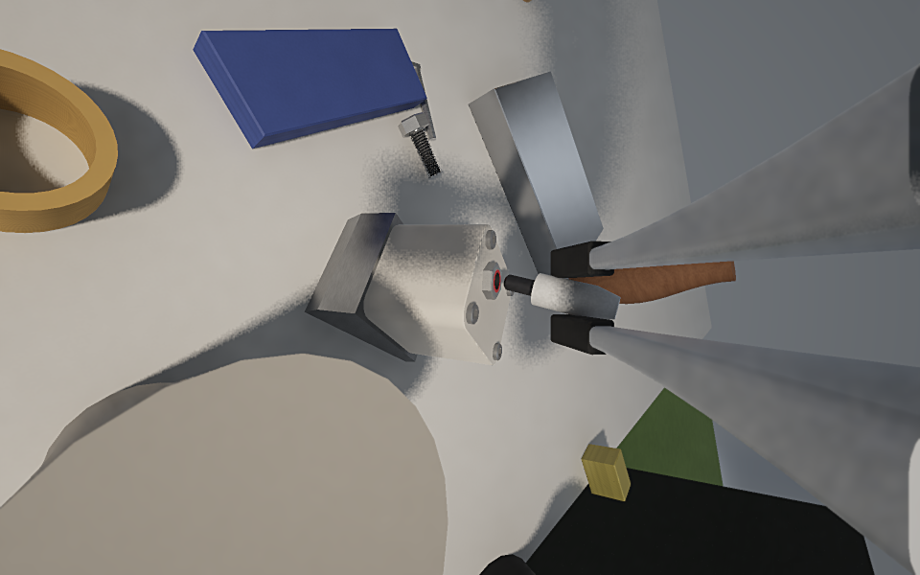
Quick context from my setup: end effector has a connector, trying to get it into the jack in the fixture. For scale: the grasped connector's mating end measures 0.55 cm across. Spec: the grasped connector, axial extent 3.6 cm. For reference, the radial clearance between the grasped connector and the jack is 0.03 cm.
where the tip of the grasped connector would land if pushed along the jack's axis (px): x=497, y=281
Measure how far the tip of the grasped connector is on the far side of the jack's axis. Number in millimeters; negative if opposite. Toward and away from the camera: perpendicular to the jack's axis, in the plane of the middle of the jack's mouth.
1
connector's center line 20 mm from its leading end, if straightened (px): x=565, y=285
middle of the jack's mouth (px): x=497, y=281
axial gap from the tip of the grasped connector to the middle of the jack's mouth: 3 mm
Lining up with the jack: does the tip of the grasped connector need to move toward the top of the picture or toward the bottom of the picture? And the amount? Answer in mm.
0 mm
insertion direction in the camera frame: [-0.92, -0.06, 0.39]
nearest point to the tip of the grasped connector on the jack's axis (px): x=505, y=281
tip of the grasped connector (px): x=505, y=281
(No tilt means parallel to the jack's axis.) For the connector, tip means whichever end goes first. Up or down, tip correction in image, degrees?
Down 10°
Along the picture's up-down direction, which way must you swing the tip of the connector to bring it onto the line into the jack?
Downward
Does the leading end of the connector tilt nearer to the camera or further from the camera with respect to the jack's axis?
further
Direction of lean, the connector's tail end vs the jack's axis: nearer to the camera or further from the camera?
nearer
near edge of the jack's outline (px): x=494, y=280
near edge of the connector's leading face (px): x=504, y=281
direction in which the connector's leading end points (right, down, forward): [-0.87, -0.23, 0.43]
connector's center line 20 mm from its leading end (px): x=563, y=295
